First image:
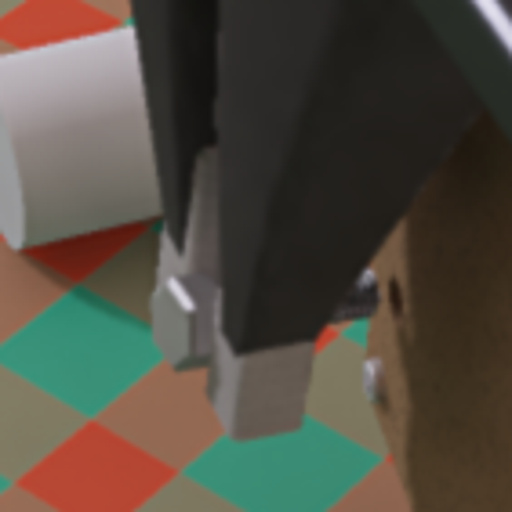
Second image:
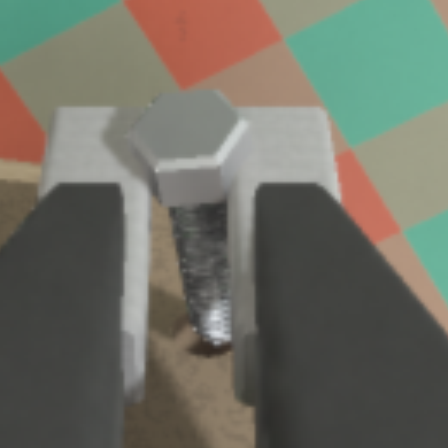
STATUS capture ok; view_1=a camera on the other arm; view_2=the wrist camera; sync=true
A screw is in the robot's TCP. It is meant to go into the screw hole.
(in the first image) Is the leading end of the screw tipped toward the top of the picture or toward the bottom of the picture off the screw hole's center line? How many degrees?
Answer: 1° up
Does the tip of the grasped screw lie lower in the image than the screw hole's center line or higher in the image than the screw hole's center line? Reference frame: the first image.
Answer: higher
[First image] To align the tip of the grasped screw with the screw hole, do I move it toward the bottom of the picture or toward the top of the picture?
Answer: down
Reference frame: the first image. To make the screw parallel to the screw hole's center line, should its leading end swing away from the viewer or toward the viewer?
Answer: toward
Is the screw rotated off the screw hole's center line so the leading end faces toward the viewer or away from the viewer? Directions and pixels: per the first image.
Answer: away
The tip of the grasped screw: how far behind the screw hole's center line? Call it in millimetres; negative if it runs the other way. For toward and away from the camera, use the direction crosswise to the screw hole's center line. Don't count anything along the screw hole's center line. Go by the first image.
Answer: -0.1
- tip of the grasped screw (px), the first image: (367, 292)
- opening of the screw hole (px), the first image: (396, 303)
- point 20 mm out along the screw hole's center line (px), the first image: (193, 333)
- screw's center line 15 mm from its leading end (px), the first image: (233, 315)
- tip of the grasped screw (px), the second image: (219, 318)
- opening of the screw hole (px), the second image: (203, 334)
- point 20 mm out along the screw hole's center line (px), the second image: (240, 126)
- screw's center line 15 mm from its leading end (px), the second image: (197, 189)
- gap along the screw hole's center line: 2.7 mm
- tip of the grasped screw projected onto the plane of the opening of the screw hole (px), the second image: (214, 345)
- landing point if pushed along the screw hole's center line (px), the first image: (394, 288)
